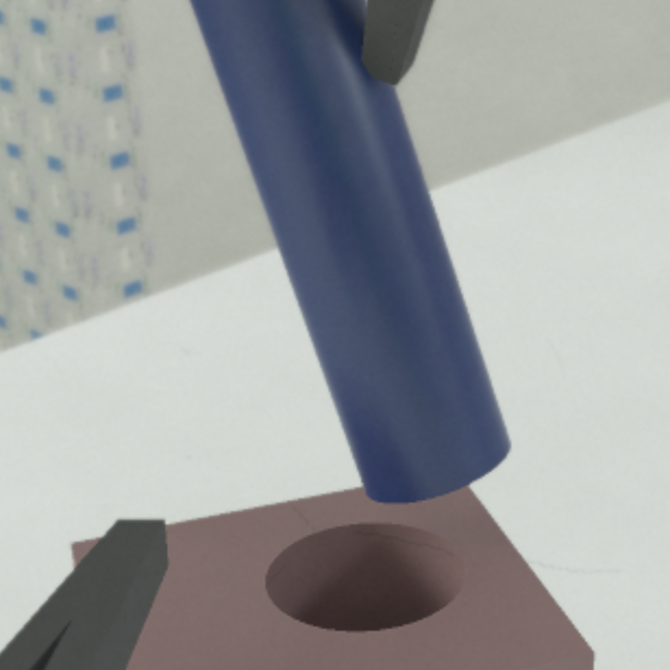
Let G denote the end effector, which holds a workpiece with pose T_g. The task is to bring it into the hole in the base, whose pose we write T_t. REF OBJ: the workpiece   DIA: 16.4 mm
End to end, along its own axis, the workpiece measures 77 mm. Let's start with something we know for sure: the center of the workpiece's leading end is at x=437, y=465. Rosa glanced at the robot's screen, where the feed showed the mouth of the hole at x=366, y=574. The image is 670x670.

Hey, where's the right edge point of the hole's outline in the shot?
x=466, y=569
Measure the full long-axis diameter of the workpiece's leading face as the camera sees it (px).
154 px
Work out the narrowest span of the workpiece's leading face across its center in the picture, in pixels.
57 px
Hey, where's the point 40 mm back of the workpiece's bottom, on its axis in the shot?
x=315, y=109
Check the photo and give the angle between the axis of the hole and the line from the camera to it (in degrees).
58°
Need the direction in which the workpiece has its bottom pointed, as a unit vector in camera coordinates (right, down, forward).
[0.29, 0.91, 0.28]
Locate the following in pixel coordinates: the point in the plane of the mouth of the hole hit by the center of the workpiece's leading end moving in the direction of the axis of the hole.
x=439, y=534
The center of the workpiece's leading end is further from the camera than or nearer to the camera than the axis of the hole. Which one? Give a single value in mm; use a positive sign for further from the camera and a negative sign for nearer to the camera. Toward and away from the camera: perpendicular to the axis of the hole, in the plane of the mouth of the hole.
7.2
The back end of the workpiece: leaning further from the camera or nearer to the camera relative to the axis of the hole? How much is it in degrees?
Further, 6°
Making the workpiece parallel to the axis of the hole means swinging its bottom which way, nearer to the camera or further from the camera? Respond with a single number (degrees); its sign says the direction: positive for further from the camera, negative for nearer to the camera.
6
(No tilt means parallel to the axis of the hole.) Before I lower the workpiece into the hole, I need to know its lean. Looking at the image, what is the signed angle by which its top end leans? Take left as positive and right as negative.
16°
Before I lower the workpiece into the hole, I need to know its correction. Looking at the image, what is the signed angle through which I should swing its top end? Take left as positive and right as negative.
-16°
